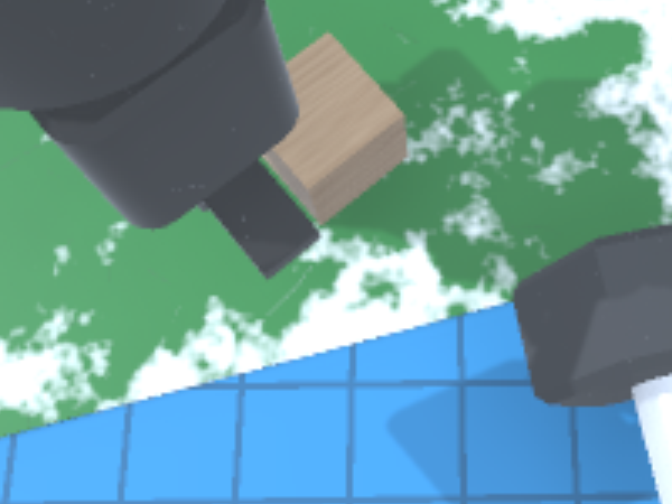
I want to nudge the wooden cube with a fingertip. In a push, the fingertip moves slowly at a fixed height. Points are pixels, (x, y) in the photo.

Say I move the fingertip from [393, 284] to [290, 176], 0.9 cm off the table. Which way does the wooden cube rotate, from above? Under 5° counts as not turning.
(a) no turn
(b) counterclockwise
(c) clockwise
c
